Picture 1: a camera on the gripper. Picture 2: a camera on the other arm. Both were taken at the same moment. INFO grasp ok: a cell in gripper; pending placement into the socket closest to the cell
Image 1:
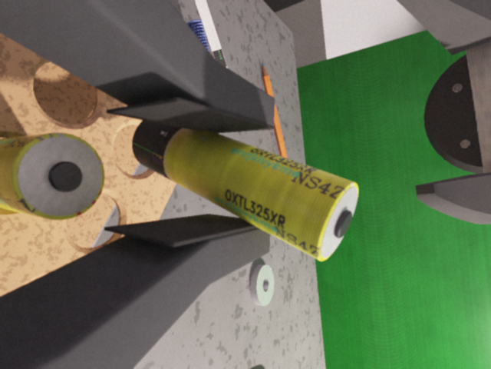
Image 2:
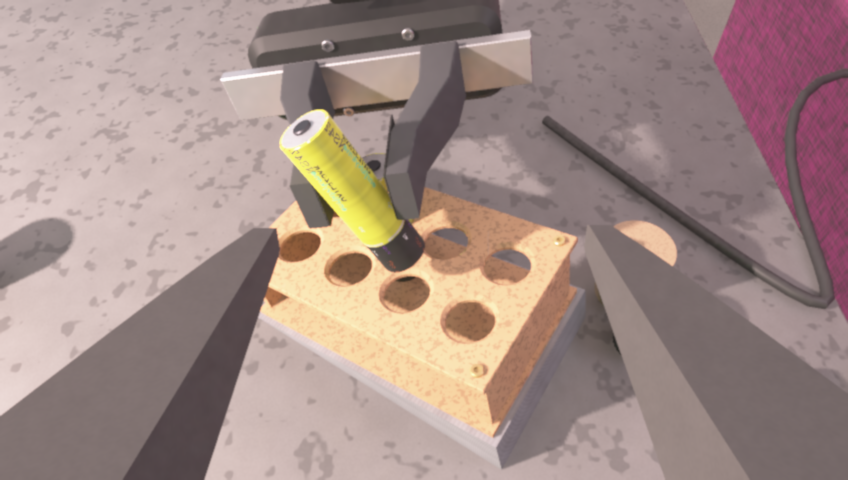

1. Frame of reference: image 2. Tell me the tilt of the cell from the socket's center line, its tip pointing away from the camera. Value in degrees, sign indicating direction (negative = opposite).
-6
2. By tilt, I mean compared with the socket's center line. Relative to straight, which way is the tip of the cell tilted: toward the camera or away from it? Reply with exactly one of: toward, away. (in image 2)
toward
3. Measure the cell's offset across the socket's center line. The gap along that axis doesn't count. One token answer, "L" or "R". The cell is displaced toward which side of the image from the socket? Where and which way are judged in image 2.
R
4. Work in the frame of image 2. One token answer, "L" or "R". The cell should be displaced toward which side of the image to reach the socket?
L
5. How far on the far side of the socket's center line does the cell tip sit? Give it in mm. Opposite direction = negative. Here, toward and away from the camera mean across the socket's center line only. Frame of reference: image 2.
4
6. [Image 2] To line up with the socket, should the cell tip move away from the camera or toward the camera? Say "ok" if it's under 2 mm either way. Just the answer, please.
toward
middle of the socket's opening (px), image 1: [138, 150]
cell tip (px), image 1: [156, 141]
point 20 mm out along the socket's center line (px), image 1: [175, 148]
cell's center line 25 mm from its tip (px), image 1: [209, 164]
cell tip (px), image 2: [404, 253]
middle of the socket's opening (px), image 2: [406, 290]
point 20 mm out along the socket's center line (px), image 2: [395, 258]
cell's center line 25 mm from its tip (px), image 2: [370, 211]
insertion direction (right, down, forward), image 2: [0.17, 0.68, 0.72]
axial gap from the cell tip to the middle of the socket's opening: 16 mm
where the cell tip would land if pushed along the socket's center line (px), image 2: [412, 279]
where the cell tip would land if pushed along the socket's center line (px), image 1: [126, 142]
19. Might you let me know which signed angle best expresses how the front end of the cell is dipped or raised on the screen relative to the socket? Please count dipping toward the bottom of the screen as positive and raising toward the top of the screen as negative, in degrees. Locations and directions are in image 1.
-17°
